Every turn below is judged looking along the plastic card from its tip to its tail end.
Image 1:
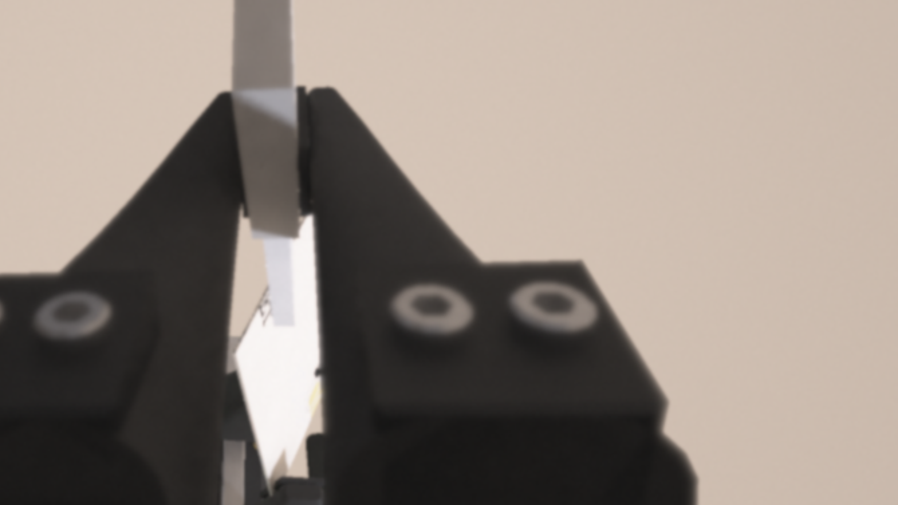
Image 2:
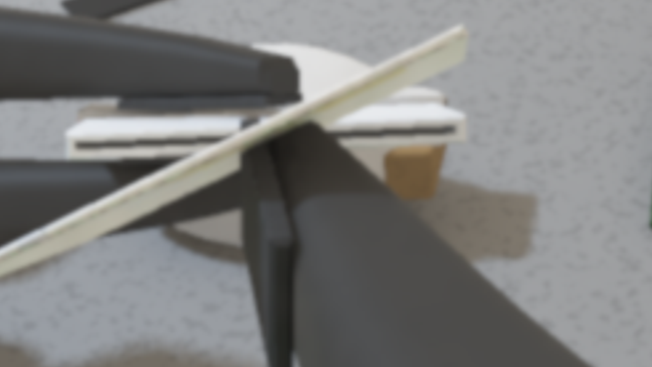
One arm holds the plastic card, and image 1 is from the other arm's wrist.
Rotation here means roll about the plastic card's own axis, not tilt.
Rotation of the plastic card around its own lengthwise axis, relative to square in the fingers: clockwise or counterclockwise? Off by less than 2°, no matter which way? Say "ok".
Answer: clockwise
